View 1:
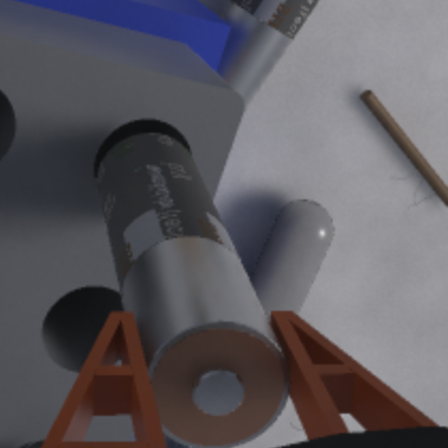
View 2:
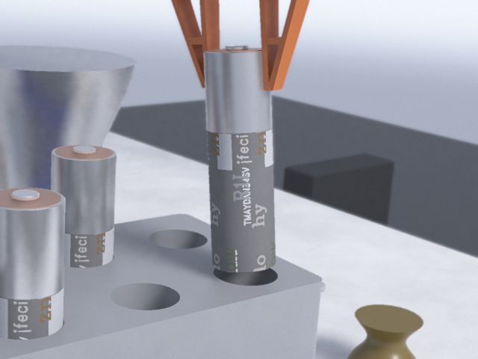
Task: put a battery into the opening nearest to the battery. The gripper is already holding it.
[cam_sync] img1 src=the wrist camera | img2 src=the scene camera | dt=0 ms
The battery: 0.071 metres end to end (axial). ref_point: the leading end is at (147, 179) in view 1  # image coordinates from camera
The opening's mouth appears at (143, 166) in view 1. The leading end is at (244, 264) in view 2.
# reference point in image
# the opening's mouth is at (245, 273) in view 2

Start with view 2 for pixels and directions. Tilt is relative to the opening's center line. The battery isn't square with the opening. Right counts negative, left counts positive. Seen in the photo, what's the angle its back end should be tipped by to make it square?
-6°
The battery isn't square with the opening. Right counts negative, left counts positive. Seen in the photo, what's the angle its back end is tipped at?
6°
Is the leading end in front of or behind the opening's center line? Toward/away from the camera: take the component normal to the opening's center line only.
In front
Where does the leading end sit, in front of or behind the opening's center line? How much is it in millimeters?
1.0 mm in front
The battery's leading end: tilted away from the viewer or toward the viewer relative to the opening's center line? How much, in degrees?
3 deg toward
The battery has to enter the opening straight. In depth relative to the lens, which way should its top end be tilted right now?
Toward the lens
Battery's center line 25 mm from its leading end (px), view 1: (166, 236)
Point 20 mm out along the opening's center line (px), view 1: (169, 207)
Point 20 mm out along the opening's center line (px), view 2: (249, 216)
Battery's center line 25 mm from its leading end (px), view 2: (241, 189)
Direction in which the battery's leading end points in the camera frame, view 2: [0.03, 0.98, 0.20]
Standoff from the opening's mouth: 3.7 mm
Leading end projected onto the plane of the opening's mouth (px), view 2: (243, 274)
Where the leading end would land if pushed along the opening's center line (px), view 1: (142, 172)
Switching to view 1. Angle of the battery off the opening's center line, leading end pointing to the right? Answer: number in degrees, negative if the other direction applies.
+7
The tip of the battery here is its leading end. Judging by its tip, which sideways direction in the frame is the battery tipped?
Right
